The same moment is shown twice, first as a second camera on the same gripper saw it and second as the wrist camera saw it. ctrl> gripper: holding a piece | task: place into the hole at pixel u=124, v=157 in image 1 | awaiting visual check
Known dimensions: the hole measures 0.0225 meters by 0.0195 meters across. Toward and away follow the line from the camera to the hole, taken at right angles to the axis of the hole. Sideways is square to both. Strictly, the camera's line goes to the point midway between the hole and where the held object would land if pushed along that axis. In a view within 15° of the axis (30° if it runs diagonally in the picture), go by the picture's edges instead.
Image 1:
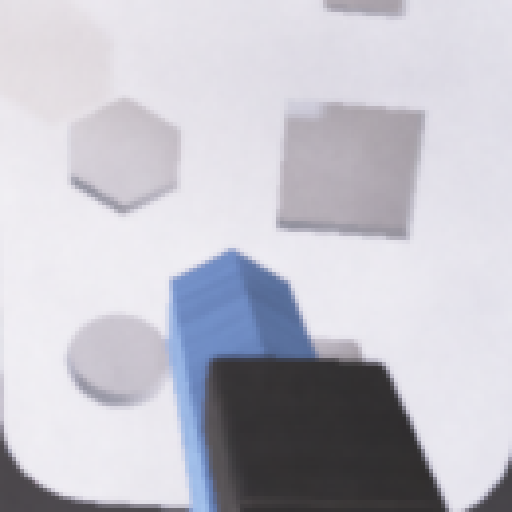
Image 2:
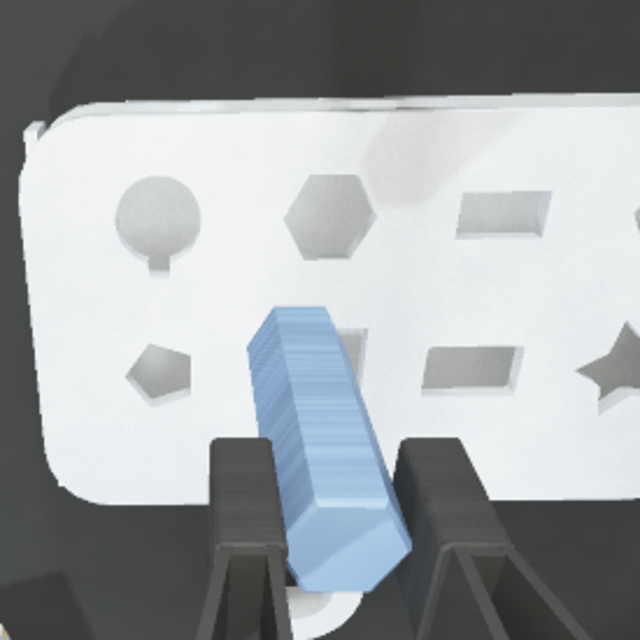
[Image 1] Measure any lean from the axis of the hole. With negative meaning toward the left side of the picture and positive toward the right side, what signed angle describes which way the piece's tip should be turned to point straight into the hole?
+5°

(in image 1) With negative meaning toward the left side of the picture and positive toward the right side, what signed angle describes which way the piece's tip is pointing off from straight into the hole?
-5°

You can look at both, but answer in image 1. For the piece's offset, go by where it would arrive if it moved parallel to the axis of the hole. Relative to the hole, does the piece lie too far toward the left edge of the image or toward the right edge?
It lies too far toward the right edge.

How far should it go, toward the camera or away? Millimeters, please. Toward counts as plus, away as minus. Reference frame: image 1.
+11.6 mm
